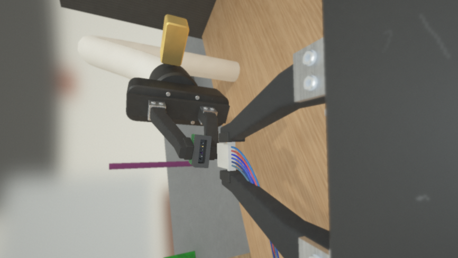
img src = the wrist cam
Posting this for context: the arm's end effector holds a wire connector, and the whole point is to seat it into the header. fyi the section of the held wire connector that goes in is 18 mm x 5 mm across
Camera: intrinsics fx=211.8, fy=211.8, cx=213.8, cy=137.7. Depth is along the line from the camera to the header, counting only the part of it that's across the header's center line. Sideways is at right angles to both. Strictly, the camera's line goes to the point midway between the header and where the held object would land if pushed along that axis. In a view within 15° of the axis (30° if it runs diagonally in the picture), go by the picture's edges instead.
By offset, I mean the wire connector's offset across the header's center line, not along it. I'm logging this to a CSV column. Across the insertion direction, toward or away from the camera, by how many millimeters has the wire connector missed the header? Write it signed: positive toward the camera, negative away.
-13.5
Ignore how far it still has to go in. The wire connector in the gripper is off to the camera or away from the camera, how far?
Away from the camera, 13.5 mm.
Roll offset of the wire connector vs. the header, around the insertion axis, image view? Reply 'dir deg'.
ccw 7
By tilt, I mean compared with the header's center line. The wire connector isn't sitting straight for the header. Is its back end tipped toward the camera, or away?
Away
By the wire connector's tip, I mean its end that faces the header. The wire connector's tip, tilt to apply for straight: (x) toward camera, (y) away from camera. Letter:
y
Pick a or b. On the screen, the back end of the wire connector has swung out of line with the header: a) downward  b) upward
b
